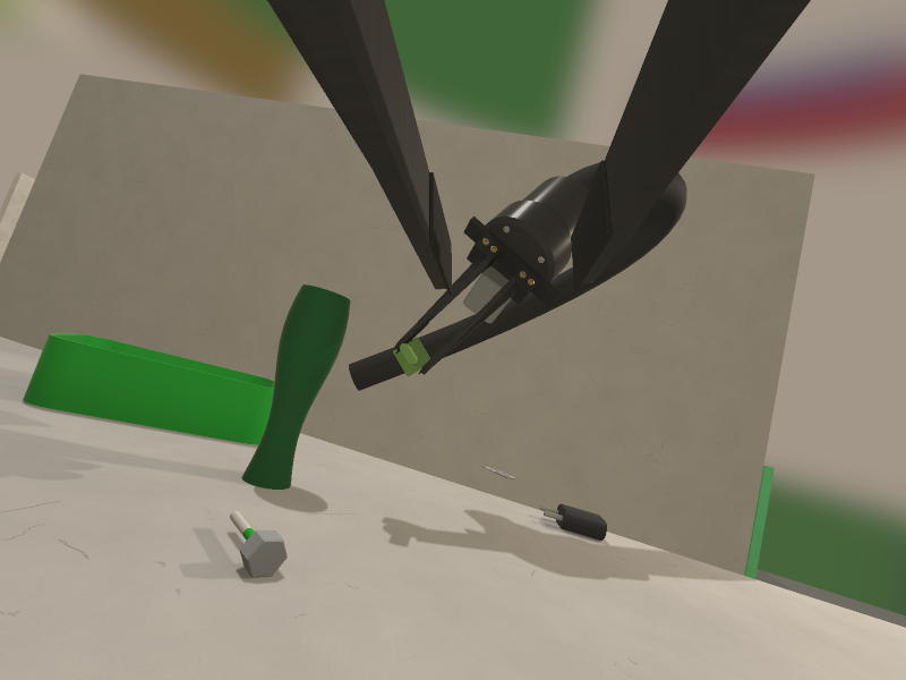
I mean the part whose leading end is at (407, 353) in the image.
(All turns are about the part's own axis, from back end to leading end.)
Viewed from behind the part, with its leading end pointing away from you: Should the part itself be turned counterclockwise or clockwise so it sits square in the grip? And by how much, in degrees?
17 degrees clockwise
